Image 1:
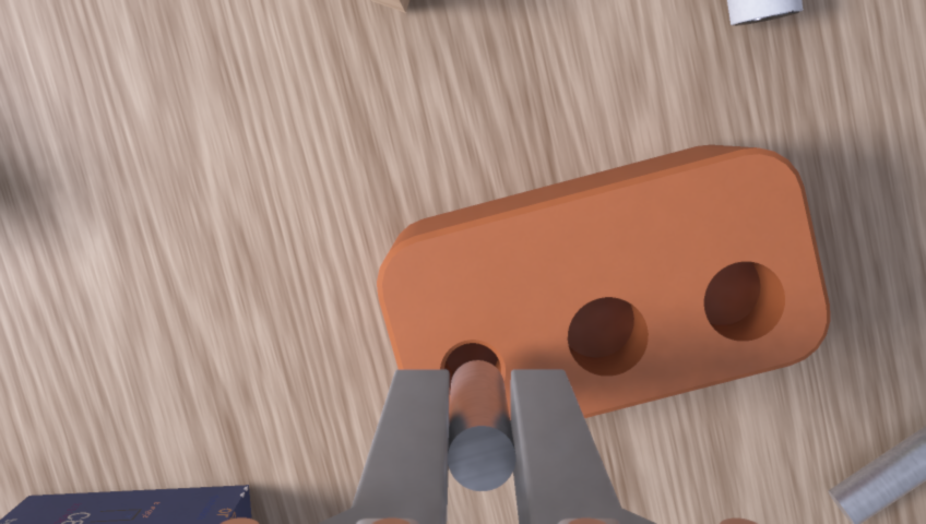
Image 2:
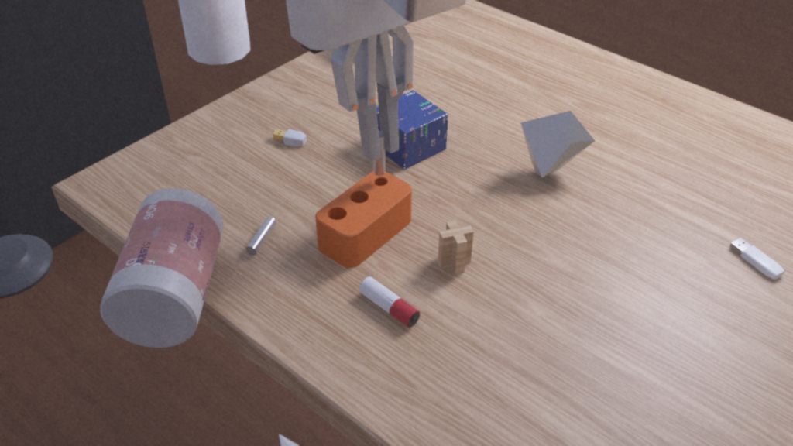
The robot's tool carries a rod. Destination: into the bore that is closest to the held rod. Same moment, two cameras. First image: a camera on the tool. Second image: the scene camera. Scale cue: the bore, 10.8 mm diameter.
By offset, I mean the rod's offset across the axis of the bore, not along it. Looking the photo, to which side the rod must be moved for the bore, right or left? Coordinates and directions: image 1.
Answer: Left
